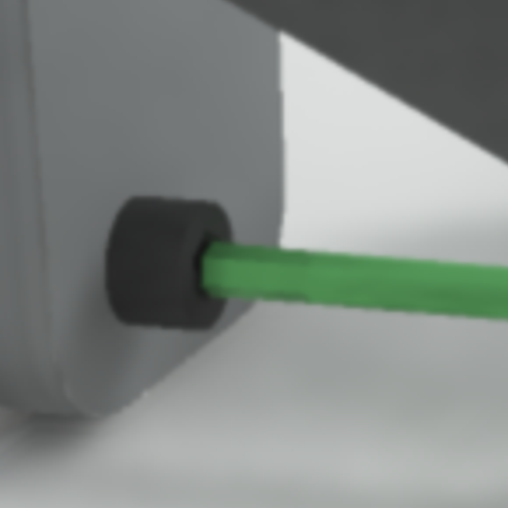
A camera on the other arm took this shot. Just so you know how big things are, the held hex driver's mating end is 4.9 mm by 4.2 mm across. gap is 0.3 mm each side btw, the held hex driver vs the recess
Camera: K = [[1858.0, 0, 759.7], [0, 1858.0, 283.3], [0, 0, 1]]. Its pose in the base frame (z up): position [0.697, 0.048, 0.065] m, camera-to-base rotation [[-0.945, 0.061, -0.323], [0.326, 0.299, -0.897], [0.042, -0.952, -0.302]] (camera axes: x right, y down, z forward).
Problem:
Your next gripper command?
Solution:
Turn the held hex driver 11.7 degrees counterclockwise, as seen from its back end. Then slide it straight in.

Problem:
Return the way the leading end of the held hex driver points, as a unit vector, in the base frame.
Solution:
[0.89, -0.45, 0.00]

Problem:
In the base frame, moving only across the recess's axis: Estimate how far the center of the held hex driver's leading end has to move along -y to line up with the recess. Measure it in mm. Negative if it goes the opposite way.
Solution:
0.0

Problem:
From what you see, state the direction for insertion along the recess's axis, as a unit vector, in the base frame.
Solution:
[0.89, -0.45, 0.00]

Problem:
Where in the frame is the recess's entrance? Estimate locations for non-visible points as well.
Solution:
(208, 266)

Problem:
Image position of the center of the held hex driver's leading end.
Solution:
(209, 268)

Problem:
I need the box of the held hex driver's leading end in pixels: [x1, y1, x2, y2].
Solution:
[199, 243, 219, 294]

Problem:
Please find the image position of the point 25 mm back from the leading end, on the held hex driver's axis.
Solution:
(482, 291)

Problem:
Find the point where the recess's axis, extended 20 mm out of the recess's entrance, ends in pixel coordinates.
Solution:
(425, 284)

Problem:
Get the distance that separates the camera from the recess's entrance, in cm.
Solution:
17.3 cm

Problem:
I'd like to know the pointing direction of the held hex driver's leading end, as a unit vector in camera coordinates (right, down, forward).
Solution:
[-0.99, -0.08, 0.12]

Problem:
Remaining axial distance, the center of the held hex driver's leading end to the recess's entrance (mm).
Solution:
0.1 mm

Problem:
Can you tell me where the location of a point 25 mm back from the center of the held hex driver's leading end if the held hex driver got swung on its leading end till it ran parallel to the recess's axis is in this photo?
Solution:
(482, 291)

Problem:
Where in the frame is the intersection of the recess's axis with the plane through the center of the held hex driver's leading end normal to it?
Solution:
(209, 266)

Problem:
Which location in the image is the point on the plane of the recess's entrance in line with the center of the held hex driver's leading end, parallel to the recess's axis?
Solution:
(207, 268)

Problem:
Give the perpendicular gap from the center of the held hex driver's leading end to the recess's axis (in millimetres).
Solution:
0.2 mm
